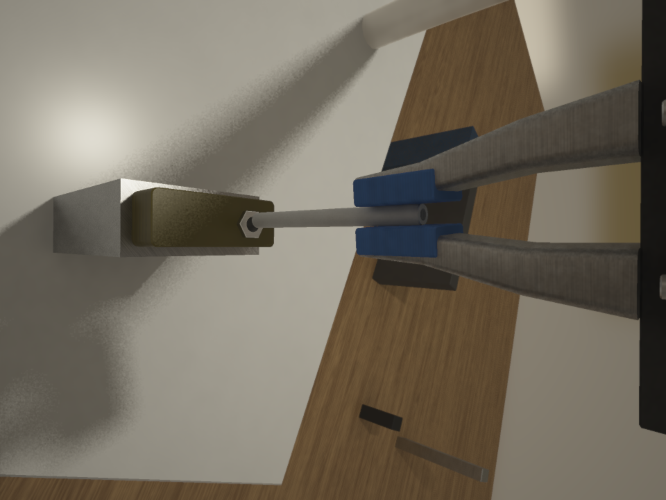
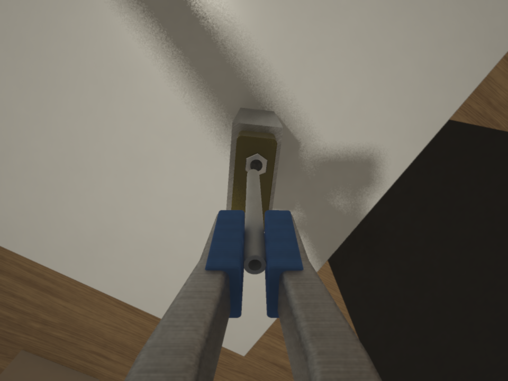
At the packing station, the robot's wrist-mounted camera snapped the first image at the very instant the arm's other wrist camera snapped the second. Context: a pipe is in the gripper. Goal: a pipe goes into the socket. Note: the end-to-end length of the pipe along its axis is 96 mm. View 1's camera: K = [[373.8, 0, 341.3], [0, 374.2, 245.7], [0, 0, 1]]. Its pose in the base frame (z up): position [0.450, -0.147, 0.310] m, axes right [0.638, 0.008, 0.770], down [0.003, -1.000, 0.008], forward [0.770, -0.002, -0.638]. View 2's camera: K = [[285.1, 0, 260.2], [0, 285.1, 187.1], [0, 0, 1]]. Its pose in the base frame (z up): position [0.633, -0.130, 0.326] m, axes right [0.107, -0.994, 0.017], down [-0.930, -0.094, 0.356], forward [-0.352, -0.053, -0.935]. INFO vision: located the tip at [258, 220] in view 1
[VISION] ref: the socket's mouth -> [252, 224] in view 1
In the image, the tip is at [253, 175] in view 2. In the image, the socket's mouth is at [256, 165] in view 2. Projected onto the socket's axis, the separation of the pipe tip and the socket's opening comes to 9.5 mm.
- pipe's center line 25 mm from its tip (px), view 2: [253, 188]
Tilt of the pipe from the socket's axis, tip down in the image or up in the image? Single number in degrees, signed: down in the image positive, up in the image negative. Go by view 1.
-1
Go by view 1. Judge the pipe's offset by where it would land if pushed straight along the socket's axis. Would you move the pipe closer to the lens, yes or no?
No
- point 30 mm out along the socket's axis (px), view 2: [256, 180]
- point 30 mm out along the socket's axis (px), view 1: [289, 222]
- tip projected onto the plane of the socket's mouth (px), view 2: [253, 170]
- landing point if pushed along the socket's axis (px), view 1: [247, 221]
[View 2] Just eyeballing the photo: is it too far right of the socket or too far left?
It's too far left.
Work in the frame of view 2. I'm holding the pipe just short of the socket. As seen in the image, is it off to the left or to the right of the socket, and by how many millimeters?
To the left, 2.0 mm
